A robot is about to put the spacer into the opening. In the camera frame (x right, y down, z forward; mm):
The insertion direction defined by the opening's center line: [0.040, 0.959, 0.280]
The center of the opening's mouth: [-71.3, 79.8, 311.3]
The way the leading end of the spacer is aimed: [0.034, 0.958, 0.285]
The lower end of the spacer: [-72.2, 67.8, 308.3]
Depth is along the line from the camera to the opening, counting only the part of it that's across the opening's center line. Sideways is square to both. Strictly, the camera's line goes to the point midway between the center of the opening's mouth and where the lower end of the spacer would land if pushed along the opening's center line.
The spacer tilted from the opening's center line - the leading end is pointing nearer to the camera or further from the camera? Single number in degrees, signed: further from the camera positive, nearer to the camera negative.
0
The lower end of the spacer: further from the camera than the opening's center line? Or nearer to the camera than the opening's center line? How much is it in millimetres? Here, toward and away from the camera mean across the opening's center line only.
0.6 mm further
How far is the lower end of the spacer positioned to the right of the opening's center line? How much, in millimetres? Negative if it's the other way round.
-0.2
